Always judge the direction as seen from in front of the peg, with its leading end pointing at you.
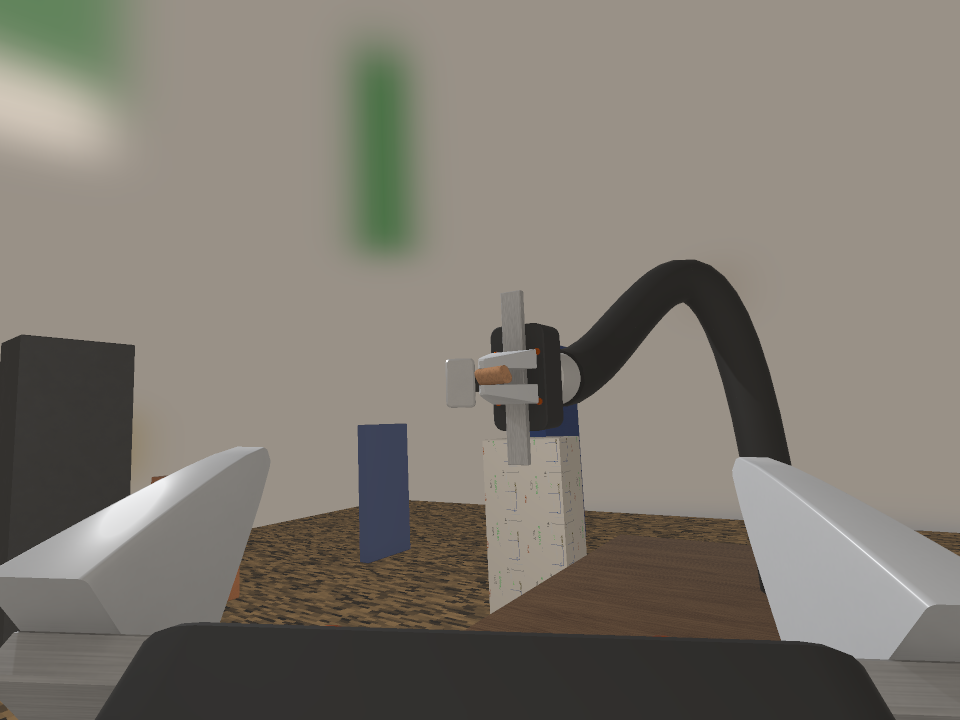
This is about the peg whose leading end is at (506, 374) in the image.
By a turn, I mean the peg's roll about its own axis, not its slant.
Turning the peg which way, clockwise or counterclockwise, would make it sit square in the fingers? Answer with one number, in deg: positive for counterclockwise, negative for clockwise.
-25
